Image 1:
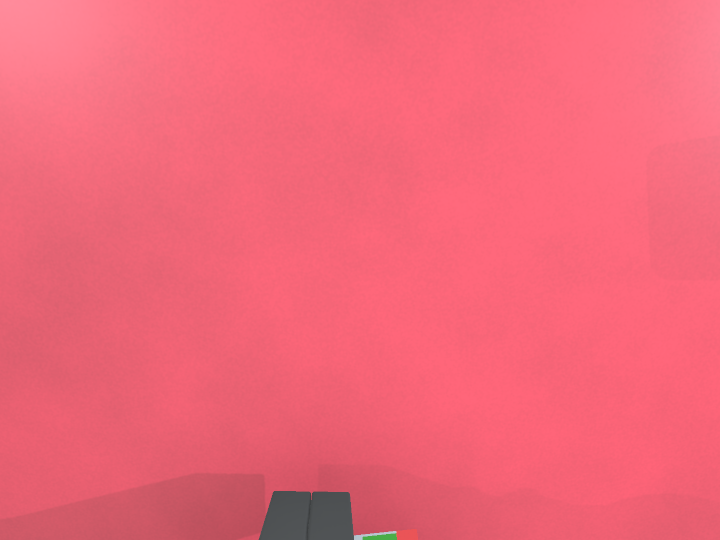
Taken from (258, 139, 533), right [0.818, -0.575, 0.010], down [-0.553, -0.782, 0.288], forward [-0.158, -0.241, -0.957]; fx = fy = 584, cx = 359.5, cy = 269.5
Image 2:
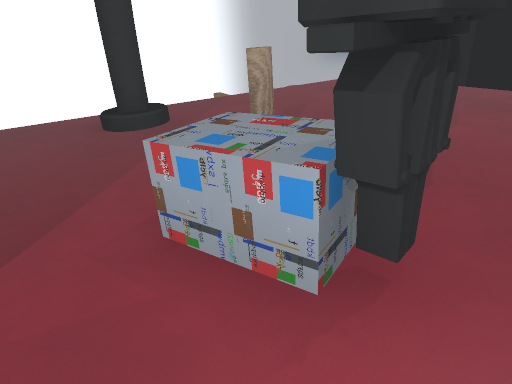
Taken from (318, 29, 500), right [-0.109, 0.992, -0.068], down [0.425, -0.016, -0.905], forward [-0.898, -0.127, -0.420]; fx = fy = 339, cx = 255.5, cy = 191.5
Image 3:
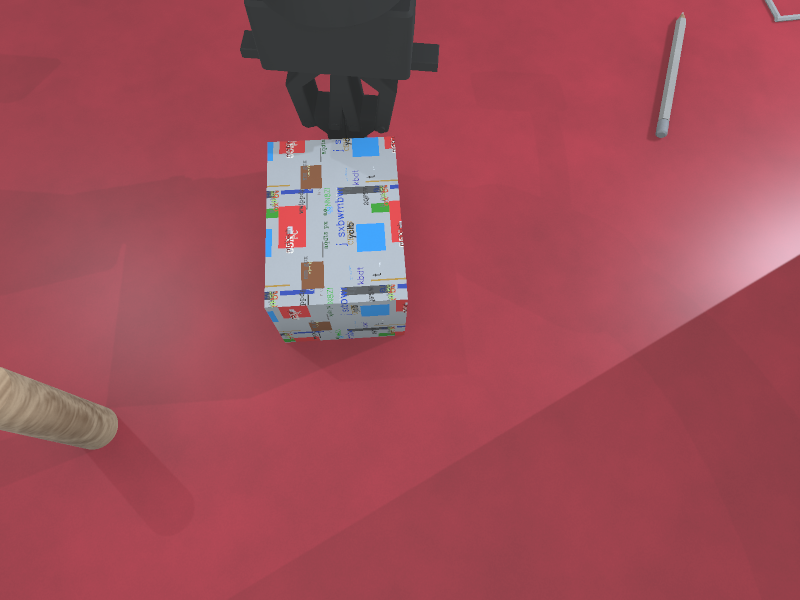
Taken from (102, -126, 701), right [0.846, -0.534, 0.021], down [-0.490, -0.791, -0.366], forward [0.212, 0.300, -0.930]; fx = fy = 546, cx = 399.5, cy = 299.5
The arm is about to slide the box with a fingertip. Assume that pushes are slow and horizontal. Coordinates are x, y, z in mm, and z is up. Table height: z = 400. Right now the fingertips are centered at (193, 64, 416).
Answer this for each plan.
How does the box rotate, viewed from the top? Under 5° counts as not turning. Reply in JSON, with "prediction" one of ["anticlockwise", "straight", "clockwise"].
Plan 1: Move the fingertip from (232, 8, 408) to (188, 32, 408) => {"prediction": "anticlockwise"}
